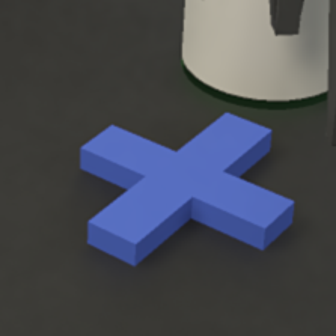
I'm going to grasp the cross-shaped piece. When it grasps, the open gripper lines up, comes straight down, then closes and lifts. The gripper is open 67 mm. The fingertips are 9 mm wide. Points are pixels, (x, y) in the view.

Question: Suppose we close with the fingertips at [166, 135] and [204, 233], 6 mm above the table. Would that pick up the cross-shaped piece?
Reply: Yes.
